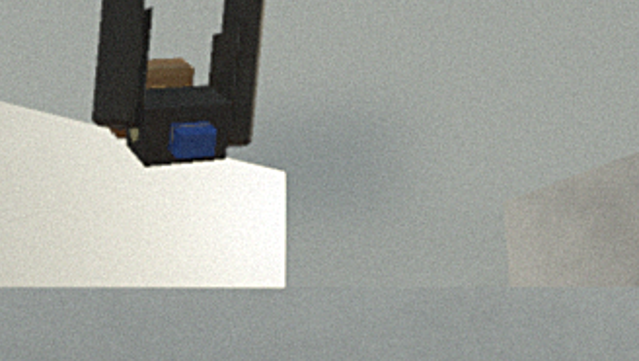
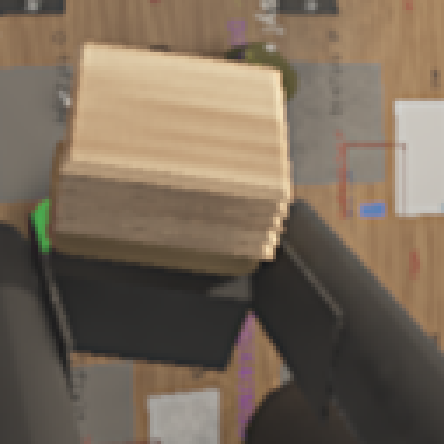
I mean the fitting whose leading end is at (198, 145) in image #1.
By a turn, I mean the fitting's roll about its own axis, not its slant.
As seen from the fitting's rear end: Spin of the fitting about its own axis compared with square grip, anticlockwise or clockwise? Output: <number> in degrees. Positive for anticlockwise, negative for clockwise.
-14

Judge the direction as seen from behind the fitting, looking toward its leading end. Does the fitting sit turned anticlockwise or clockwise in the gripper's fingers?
clockwise

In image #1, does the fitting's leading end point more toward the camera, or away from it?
toward

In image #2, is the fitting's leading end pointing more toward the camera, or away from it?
away

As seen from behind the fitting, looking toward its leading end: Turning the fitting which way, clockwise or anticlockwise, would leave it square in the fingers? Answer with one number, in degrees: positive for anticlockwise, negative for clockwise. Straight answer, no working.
14

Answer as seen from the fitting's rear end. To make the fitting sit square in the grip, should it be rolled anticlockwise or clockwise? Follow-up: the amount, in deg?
anticlockwise, 14°
